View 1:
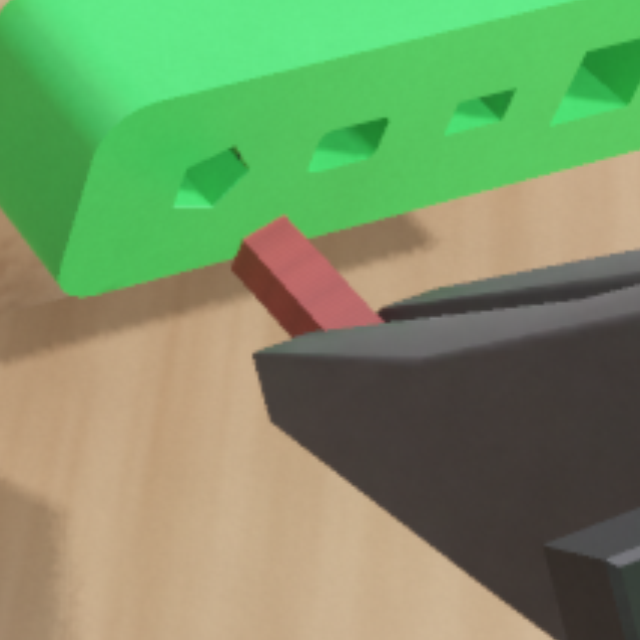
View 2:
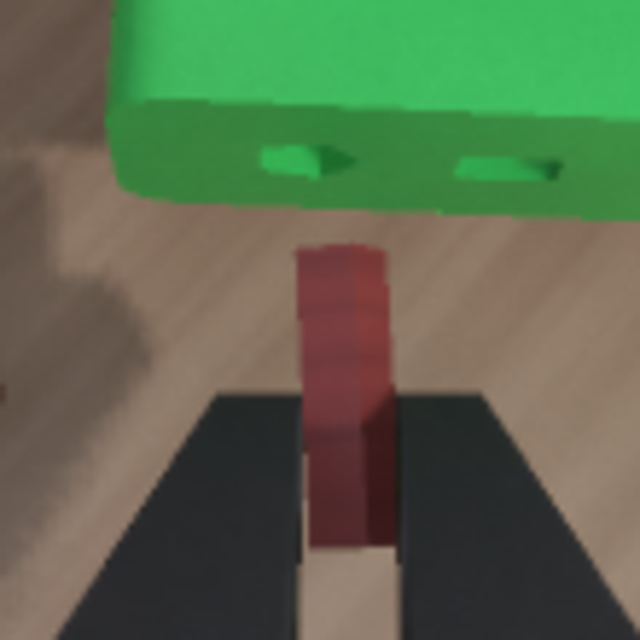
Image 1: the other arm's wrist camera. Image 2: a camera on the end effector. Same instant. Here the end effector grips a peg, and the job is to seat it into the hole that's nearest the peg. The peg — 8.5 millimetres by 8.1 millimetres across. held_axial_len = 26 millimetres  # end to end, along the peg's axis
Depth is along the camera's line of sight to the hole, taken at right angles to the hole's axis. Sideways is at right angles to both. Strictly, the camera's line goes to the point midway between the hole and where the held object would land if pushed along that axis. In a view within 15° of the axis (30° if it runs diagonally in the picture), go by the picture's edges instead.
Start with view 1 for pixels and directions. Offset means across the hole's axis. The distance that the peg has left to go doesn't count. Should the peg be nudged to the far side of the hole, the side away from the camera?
No
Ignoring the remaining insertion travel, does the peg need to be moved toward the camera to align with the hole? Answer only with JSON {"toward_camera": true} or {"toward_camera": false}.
{"toward_camera": true}
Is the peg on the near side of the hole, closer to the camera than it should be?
No
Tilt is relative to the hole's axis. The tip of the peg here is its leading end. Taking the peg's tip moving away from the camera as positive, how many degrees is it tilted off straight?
-6°
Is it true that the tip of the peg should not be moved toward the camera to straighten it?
Yes
